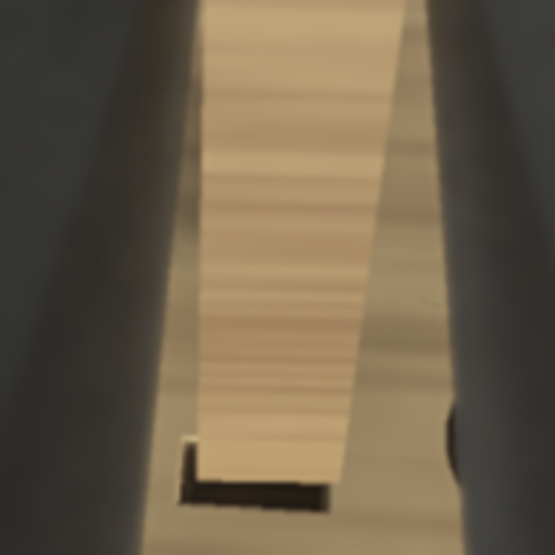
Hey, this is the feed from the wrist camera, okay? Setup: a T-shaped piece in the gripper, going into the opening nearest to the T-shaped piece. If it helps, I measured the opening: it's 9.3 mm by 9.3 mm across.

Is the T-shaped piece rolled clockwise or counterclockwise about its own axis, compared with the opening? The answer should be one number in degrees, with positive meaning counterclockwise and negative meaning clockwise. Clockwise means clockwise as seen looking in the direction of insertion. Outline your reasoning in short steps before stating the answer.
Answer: Across its tip, its midline runs from (200, 408) to (339, 411)
Matched to the opening, that would run from (200, 405) to (339, 414)
So it's rolled about 2° counterclockwise
Answer: +2
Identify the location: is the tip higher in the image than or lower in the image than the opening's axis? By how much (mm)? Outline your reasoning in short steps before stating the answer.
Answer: Tip at (270, 410), opening at (258, 425)
Gap along the axis ≈ 2.7 mm
Pushed straight in, it lands at (269, 417)
Its miss has a component of 8.4 px up in the image
Scale that way ≈ 17.28 px/mm
Offset = 8.4 / 17.28 = 0.5 mm
Answer: higher, 0.5 mm
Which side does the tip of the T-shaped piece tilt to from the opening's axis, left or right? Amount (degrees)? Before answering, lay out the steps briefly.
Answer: Tip at (270, 410)
30 mm back along its center line: (288, 153)
If it were straight, that would be at (273, 311)
The difference has a component of 12.7 px right
At about 19.82 px/mm, that's 12.7 / 19.82 = 0.6 mm
Its back end leans asin(0.6 / 30) = 1° that way, so its tip points left
Answer: left, 1°
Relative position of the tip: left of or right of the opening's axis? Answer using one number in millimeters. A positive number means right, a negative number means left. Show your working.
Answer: Tip at (270, 410), opening at (258, 425)
Gap along the axis ≈ 2.7 mm
Pushed straight in, it lands at (269, 417)
Its miss has a component of 11.2 px right
Scale that way ≈ 15.71 px/mm
Offset = 11.2 / 15.71 = 0.7 mm
Answer: +0.7
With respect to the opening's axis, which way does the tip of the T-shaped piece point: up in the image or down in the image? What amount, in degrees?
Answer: down, 15°
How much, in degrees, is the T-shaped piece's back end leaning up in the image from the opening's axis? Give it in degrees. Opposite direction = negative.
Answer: +15
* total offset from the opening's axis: 0.9 mm
